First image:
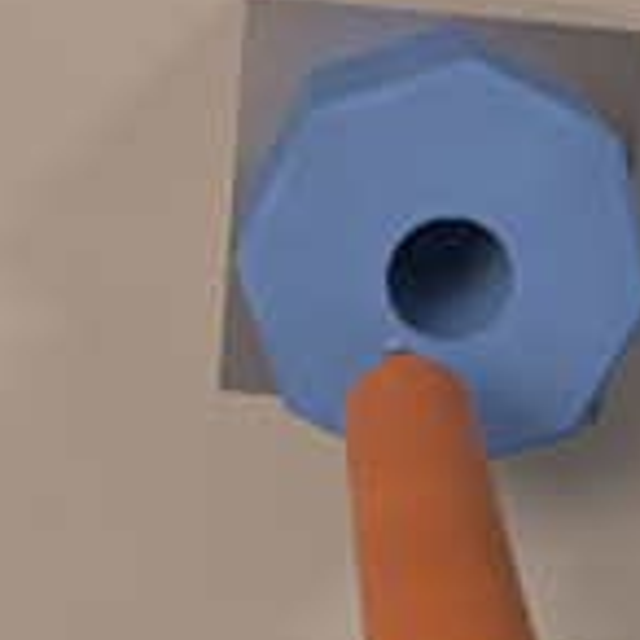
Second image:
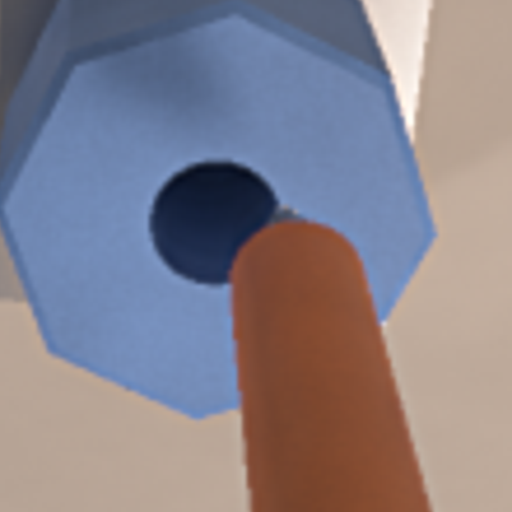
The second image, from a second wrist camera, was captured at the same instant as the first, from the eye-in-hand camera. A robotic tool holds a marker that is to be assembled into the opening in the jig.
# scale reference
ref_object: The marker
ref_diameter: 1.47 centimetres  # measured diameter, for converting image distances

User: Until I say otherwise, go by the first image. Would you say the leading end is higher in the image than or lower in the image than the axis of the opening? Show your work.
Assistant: Leading end at (394, 345), opening at (449, 279)
Gap along the axis ≈ 11.4 mm
Pushed straight in, it lands at (390, 323)
Its miss has a component of 43.8 px down in the image
Scale that way ≈ 7.46 px/mm
Offset = 43.8 / 7.46 = 5.9 mm
=> Lower

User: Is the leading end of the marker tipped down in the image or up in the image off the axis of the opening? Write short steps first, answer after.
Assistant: Leading end at (394, 345)
50 mm back along its center line: (421, 494)
If it were straight, that would be at (416, 473)
The difference has a component of 21.5 px down in the image
At about 9.24 px/mm, that's 21.5 / 9.24 = 2.3 mm
Its rear end leans asin(2.3 / 50) = 3° that way, so its leading end points up in the image
=> Up

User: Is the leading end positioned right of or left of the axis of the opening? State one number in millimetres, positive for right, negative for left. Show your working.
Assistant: Leading end at (394, 345), opening at (449, 279)
Gap along the axis ≈ 11.4 mm
Pushed straight in, it lands at (390, 323)
Its miss has a component of 58.1 px left
Scale that way ≈ 7.61 px/mm
Offset = 58.1 / 7.61 = 7.6 mm
=> -7.6

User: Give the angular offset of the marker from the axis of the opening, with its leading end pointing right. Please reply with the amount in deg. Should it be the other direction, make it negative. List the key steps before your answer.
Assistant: Leading end at (394, 345)
50 mm back along its center line: (421, 494)
If it were straight, that would be at (416, 473)
The difference has a component of 5.8 px right
At about 9.76 px/mm, that's 5.8 / 9.76 = 0.6 mm
Its rear end leans asin(0.6 / 50) = 1° that way, so its leading end points left
=> -1
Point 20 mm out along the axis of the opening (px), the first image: (461, 316)
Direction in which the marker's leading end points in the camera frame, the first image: [-0.03, -0.40, 0.92]
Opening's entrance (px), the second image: (216, 223)
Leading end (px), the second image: (283, 210)
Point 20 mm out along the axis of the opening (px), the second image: (222, 284)
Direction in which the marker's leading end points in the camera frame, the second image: [-0.03, -0.40, 0.92]
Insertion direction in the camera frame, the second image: [-0.05, -0.44, 0.90]
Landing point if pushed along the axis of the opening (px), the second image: (277, 178)
